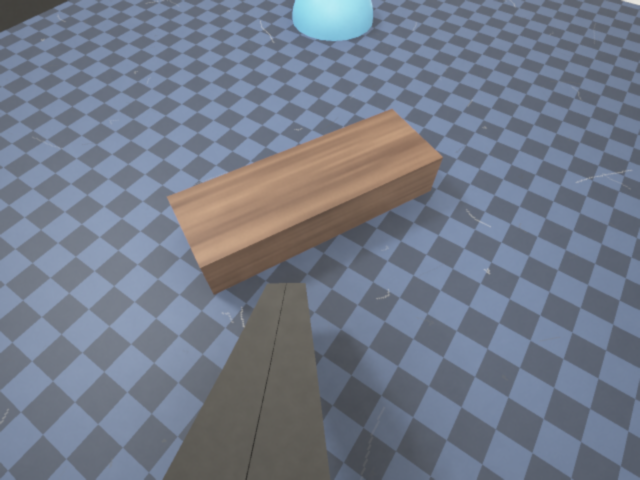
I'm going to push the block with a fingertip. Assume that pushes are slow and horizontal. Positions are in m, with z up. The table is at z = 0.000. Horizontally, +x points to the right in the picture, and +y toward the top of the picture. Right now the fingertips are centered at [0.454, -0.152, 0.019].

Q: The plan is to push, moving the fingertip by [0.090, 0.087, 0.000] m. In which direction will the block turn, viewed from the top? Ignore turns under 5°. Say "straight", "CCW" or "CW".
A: straight
